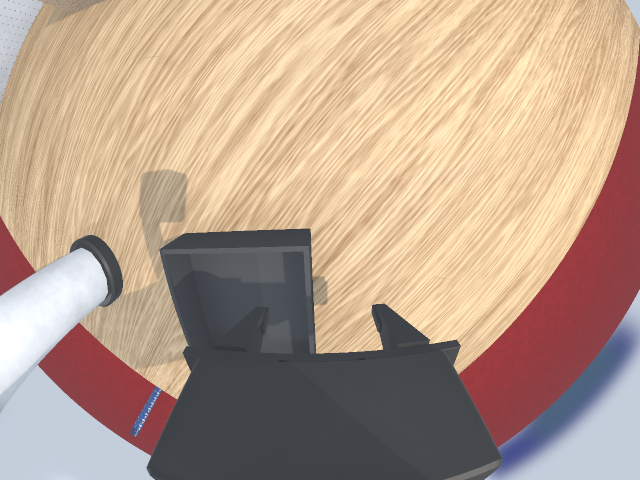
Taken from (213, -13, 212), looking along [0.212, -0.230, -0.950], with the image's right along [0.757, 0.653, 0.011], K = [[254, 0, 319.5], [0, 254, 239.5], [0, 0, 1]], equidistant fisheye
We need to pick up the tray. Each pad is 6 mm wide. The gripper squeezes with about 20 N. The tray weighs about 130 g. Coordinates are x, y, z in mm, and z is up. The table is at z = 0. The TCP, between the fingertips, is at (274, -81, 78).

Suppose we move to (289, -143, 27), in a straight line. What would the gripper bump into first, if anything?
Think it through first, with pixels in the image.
Path of the gripper's tip: (320, 310) to (287, 330)
Height above the table: 78 mm to 27 mm
Nothing is in the way.
Answer: Nothing
